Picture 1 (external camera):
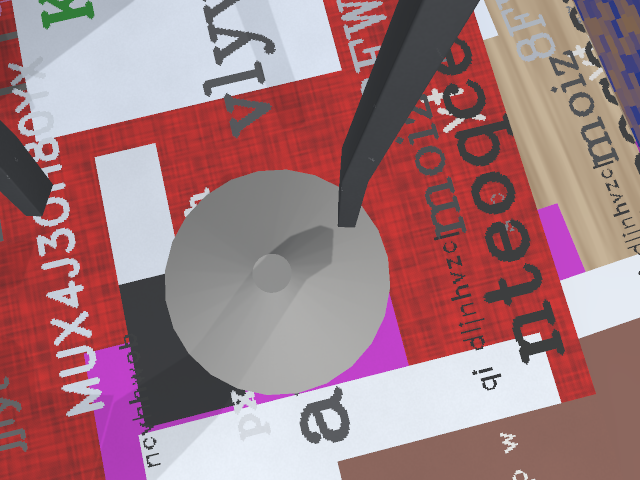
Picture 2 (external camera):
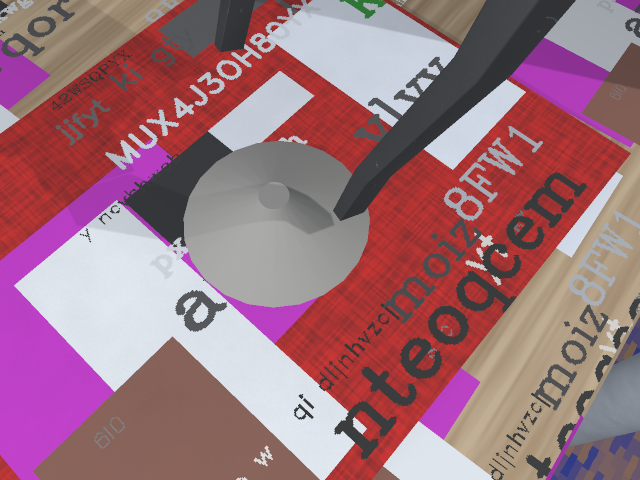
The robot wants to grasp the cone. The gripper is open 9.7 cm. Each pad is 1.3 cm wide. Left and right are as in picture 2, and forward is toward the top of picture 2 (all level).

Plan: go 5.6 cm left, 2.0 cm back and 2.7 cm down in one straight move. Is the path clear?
No.
